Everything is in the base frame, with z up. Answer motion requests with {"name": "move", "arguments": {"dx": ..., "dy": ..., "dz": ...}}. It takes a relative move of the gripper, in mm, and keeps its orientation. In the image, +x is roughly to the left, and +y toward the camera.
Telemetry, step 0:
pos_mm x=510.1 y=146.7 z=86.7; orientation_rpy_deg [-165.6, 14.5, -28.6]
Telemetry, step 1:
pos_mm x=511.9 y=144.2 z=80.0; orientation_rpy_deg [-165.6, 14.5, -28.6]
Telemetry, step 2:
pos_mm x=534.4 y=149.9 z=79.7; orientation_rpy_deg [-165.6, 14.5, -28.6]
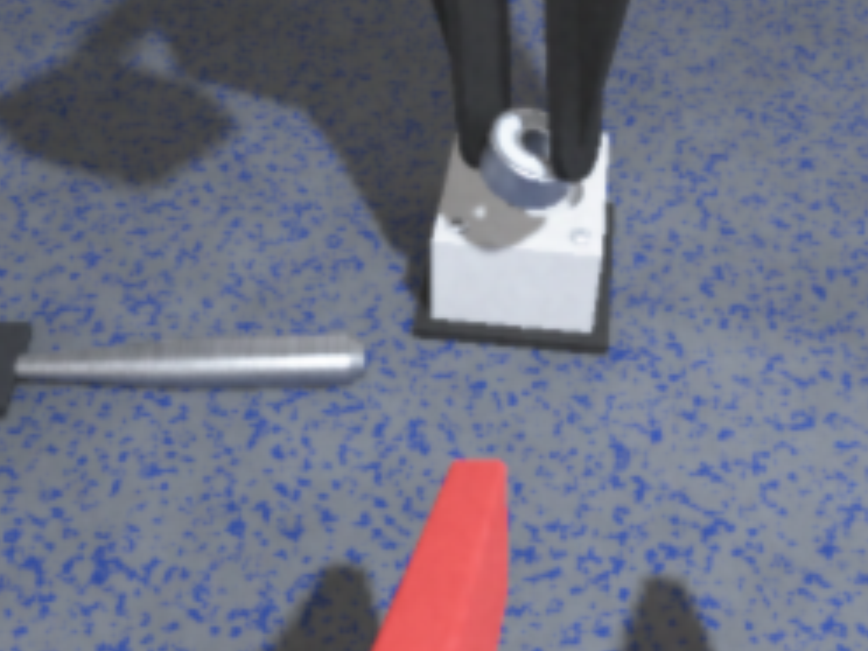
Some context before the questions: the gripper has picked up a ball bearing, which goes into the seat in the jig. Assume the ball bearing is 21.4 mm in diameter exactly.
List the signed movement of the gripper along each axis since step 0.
x=24.3 y=3.2 z=-7.0
